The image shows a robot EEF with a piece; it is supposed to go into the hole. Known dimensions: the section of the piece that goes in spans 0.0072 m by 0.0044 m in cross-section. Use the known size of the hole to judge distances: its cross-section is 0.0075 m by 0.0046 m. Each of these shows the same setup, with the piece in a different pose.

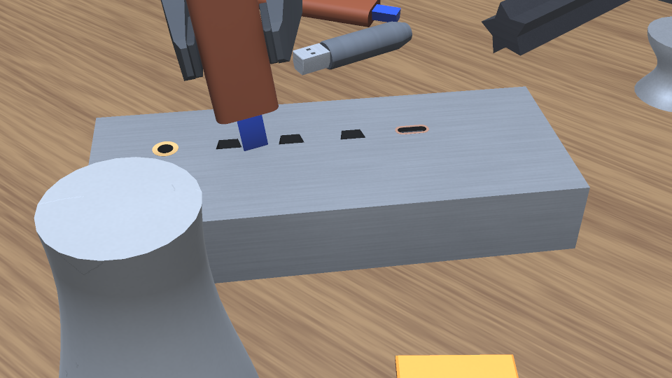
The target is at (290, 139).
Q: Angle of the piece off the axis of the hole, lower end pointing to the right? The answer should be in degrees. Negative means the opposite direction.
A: 8
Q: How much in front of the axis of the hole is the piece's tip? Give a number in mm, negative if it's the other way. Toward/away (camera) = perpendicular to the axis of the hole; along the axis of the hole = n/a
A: 3.5
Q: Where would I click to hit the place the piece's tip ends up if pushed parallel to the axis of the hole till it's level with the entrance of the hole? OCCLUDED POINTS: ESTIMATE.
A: (254, 147)
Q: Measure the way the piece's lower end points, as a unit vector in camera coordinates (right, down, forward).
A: [0.14, 0.83, 0.54]

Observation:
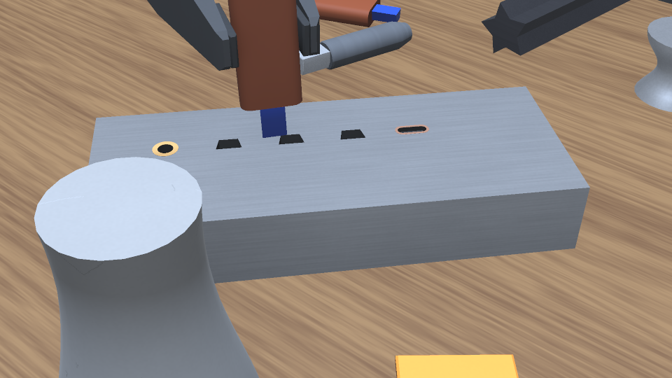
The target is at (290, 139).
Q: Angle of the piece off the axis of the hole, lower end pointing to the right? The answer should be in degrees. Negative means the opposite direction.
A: 2
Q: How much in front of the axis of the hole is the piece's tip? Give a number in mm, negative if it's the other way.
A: -3.2
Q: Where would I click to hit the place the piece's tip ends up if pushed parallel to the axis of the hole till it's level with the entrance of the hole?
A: (273, 133)
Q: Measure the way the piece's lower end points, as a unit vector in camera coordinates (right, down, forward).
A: [0.03, 0.80, 0.60]

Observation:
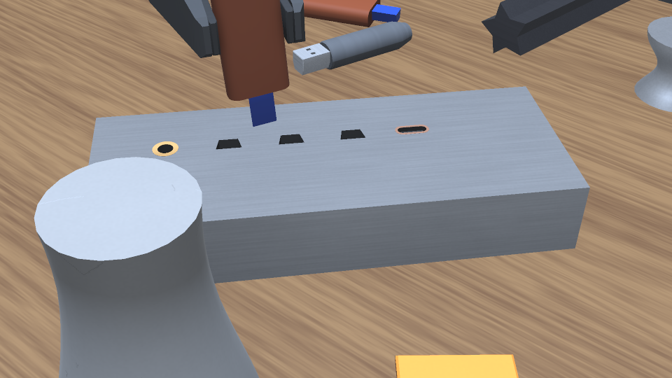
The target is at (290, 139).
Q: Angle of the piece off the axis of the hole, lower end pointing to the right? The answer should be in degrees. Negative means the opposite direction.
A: 4
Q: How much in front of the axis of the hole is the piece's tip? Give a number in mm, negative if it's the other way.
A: -2.5
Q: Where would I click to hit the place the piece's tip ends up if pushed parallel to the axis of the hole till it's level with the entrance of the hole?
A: (263, 135)
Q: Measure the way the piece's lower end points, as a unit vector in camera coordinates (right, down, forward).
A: [0.06, 0.78, 0.62]

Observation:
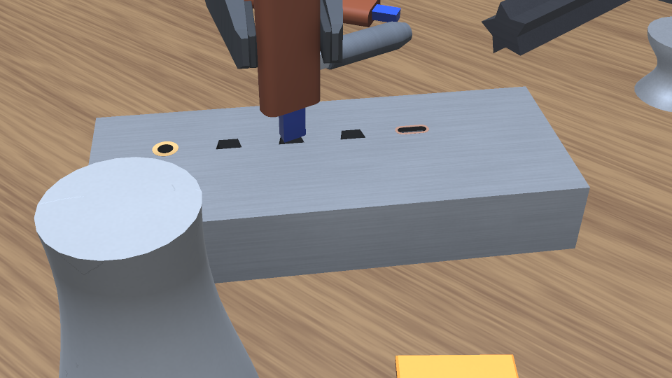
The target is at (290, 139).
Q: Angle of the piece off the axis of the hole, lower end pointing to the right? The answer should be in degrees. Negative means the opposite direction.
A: 0
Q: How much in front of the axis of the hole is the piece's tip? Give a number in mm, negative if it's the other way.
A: 1.2
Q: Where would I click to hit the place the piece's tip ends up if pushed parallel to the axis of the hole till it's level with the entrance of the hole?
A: (291, 141)
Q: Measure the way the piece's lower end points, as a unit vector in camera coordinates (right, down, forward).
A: [-0.01, 0.79, 0.61]

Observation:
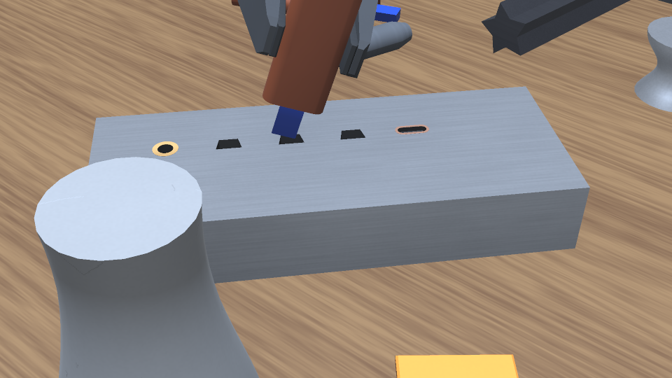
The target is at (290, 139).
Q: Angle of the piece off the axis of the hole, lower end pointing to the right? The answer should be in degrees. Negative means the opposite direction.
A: -17
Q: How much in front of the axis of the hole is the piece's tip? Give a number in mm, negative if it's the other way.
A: -2.1
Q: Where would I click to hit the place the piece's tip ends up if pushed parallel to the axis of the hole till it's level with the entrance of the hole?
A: (283, 135)
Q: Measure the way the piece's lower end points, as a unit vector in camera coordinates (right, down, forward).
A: [-0.30, 0.76, 0.57]

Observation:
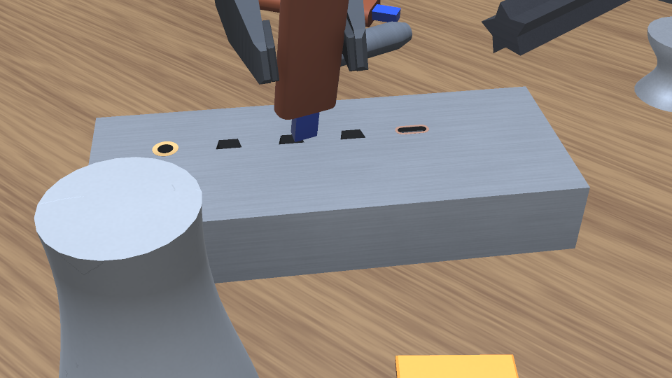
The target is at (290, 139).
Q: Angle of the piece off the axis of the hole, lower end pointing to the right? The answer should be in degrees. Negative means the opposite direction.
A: -5
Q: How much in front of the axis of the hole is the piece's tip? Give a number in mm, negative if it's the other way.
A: 2.0
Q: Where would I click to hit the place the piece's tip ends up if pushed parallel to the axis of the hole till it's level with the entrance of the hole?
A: (302, 142)
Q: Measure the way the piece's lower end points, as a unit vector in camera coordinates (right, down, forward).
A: [-0.10, 0.71, 0.70]

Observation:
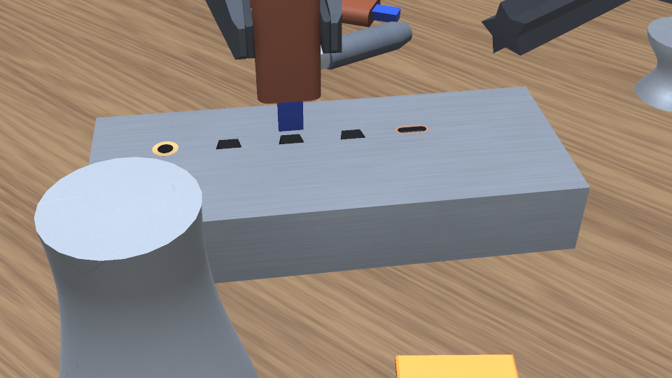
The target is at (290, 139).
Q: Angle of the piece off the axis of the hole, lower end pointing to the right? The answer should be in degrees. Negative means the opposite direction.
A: 0
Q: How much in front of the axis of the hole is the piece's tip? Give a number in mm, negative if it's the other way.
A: 0.0
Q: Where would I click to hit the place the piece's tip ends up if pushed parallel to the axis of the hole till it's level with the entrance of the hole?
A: (290, 139)
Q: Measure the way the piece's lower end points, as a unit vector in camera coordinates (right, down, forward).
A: [0.00, 0.79, 0.61]

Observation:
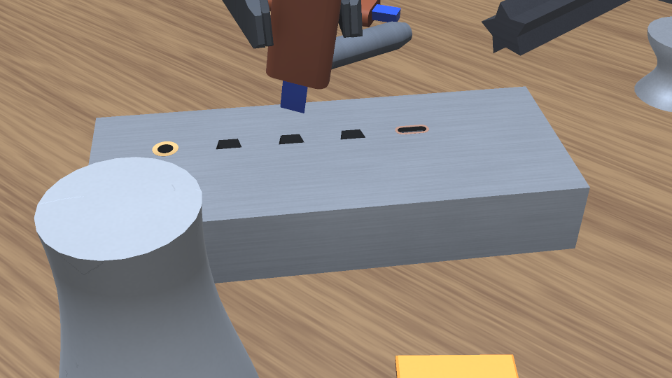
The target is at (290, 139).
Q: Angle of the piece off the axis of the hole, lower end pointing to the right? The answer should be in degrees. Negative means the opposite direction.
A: -7
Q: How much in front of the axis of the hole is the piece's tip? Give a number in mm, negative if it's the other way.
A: -2.5
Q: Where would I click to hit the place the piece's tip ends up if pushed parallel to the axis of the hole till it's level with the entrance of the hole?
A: (295, 134)
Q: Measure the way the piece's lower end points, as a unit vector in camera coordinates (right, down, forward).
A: [-0.13, 0.73, 0.68]
